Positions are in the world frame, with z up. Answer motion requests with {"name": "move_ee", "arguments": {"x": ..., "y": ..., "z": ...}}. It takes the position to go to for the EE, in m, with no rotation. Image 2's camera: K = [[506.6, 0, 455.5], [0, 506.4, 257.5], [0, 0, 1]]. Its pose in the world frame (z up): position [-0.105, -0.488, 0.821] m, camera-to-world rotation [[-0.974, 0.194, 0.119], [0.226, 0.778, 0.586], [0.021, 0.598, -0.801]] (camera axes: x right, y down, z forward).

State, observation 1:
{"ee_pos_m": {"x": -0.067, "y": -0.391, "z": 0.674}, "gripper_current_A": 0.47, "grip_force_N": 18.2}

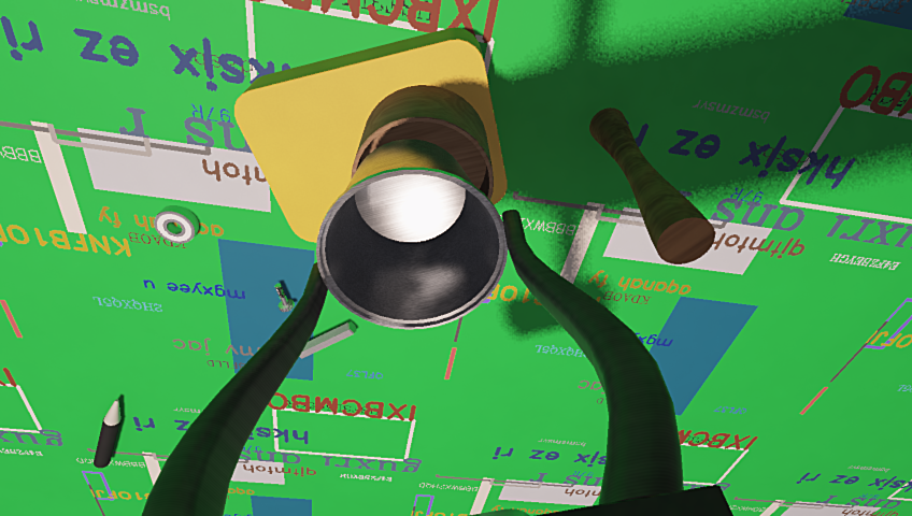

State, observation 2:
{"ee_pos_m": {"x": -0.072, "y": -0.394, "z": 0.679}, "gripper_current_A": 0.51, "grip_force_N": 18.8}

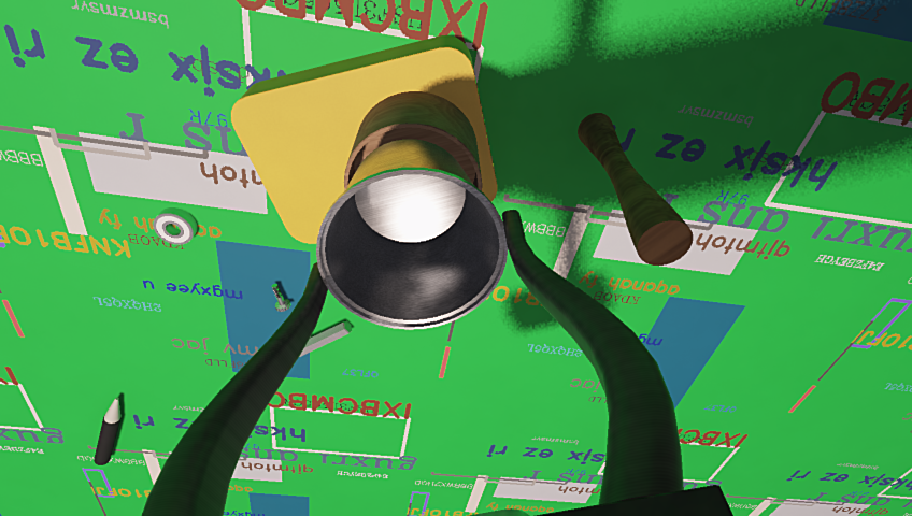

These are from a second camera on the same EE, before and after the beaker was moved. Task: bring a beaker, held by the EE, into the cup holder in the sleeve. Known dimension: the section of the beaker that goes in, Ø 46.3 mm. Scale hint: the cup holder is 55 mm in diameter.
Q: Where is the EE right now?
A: {"x": -0.072, "y": -0.394, "z": 0.679}

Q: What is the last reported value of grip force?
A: 18.8 N

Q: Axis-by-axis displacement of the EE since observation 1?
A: {"x": -0.005, "y": -0.003, "z": 0.005}
